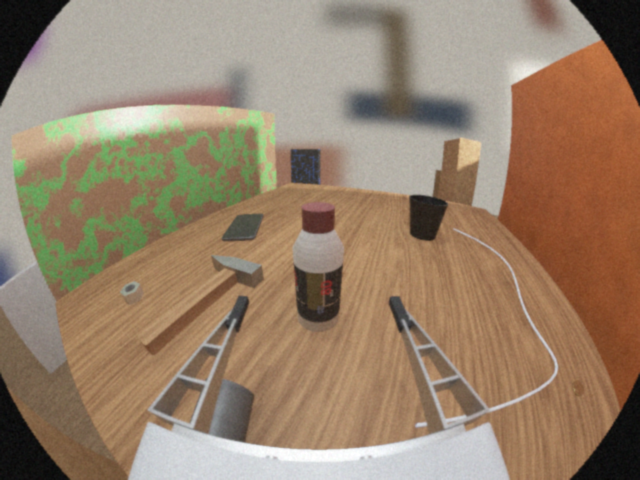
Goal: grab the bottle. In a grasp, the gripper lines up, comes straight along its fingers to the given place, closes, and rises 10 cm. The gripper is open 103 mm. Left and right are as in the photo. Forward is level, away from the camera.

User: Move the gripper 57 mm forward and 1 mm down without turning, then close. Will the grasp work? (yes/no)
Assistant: yes

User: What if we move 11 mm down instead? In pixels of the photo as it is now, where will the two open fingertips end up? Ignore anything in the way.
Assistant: [251, 309] and [386, 310]

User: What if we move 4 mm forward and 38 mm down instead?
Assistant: [258, 329] and [379, 329]

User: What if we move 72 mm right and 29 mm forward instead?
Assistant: [343, 278] and [449, 273]

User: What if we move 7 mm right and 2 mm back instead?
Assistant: [257, 301] and [398, 300]

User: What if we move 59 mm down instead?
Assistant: [262, 346] and [375, 347]

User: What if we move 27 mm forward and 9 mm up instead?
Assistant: [255, 269] and [382, 269]

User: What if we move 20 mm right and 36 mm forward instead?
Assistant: [282, 273] and [399, 272]

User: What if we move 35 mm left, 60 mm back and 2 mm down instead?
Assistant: [174, 358] and [349, 377]
